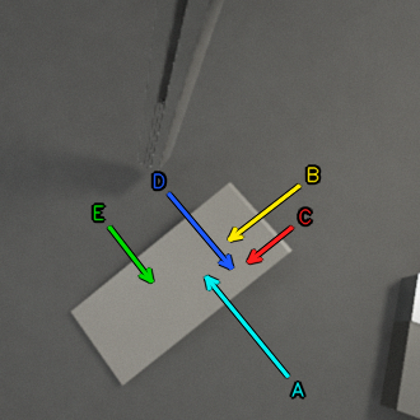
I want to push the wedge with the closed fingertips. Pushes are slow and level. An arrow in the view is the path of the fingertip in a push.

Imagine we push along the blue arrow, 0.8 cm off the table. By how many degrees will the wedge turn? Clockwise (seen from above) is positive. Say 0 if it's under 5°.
34
